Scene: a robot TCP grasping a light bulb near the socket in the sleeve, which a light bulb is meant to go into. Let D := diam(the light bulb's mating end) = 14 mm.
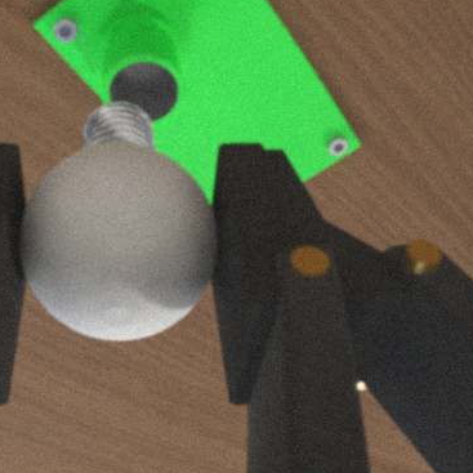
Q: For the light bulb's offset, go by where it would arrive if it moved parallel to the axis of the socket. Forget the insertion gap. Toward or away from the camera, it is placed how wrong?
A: Too far away from the camera
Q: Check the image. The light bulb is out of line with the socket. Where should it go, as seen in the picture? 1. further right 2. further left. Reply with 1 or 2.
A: 1
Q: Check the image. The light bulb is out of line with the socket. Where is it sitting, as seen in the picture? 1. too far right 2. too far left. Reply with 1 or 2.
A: 2
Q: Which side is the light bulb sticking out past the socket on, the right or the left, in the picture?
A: left
